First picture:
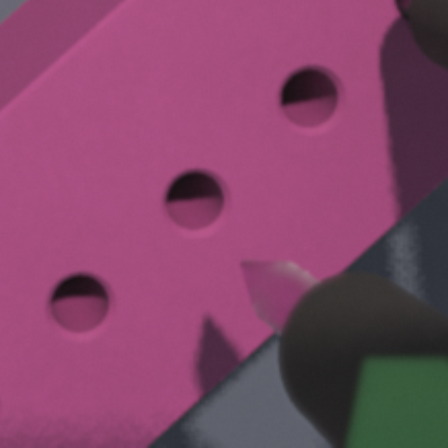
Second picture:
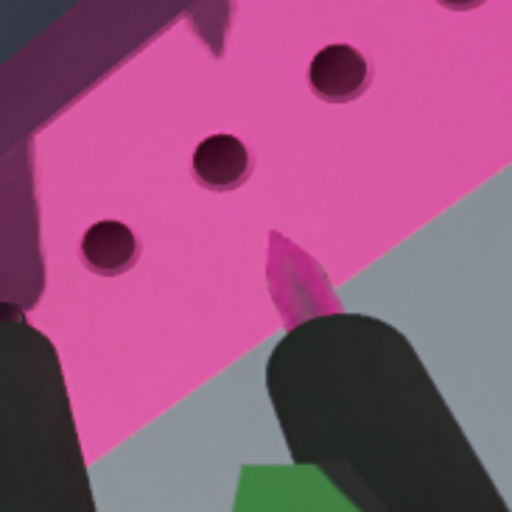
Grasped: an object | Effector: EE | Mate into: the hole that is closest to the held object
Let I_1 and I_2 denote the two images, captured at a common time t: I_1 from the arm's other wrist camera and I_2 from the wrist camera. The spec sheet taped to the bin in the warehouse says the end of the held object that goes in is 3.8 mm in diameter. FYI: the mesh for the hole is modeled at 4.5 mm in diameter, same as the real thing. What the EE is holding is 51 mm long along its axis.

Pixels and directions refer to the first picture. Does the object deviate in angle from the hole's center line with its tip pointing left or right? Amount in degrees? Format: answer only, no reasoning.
left, 4°
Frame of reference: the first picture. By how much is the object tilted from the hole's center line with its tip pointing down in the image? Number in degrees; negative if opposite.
6
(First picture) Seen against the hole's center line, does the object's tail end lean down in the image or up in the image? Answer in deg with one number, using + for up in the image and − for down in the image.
6
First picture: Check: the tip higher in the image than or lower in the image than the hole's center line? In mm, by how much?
higher, 0.5 mm
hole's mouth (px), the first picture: (196, 203)
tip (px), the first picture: (244, 264)
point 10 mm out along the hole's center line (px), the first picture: (236, 258)
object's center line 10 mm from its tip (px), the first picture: (312, 318)
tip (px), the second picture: (273, 232)
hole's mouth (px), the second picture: (222, 161)
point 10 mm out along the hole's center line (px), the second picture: (262, 212)
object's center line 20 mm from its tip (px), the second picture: (371, 438)
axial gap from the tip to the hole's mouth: 12.1 mm
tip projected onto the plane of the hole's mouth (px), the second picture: (223, 167)
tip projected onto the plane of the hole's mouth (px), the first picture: (194, 196)
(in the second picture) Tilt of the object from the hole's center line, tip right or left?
right
